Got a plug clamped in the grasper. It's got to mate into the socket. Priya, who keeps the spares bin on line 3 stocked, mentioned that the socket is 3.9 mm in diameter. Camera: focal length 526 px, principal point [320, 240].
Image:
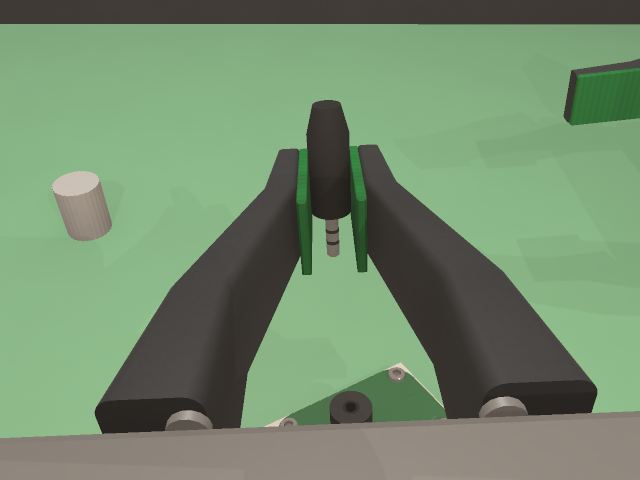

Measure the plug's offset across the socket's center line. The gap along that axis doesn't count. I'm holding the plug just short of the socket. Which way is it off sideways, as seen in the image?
Left.
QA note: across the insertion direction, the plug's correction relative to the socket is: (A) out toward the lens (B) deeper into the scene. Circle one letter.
A
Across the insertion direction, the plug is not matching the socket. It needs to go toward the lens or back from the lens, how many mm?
Toward the lens, 3.5 mm.
